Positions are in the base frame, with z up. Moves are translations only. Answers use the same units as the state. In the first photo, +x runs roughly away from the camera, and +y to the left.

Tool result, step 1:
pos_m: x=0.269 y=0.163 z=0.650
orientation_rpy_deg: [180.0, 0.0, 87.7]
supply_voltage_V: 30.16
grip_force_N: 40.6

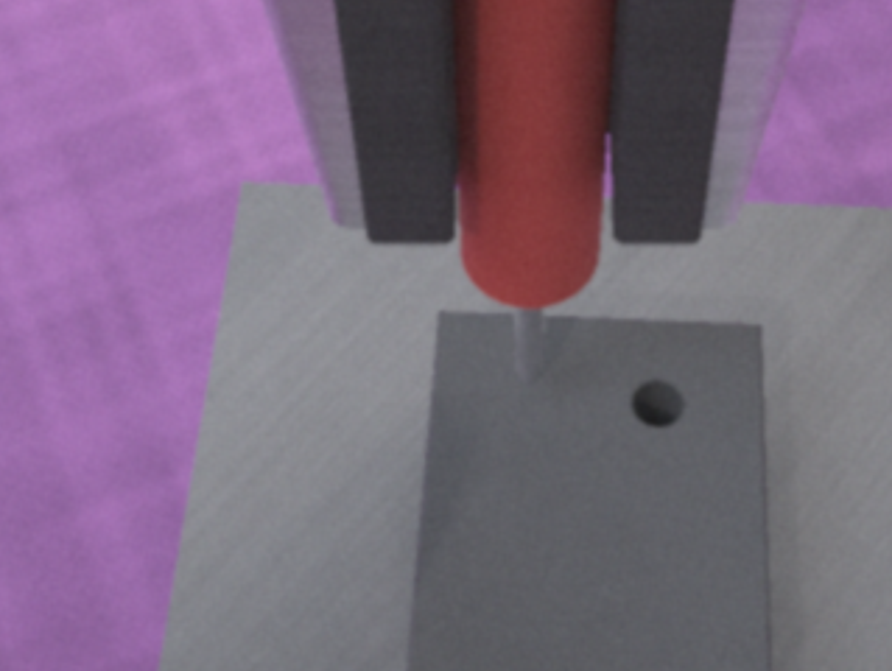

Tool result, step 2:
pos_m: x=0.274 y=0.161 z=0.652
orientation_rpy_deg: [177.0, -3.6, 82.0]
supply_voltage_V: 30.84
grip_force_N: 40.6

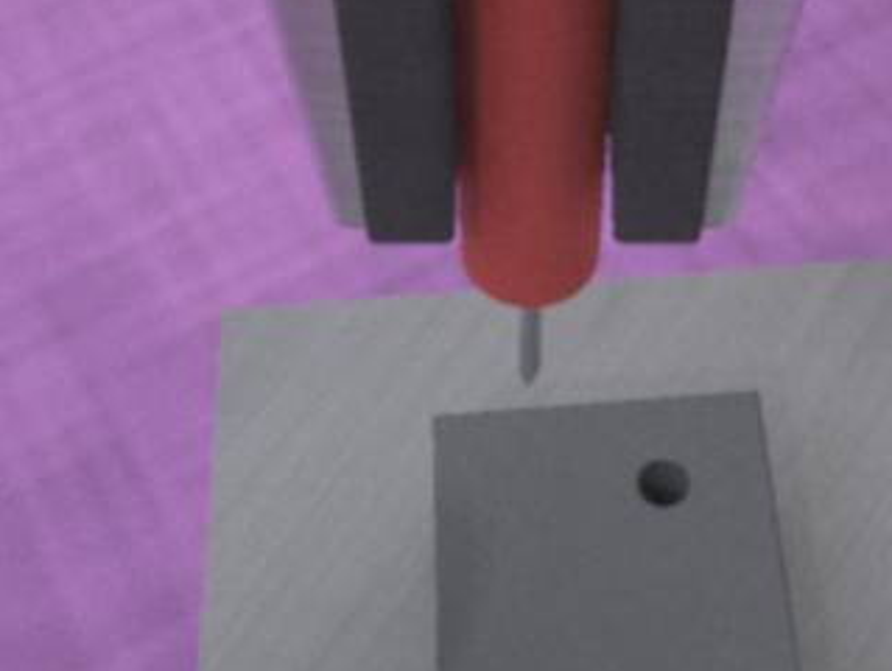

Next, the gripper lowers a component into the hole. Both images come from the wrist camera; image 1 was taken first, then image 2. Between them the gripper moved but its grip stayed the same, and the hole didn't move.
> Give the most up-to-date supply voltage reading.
30.84 V

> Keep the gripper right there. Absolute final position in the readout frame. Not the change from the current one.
x=0.274 y=0.161 z=0.652

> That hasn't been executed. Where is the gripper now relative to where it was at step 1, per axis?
x=0.005 y=-0.002 z=0.002
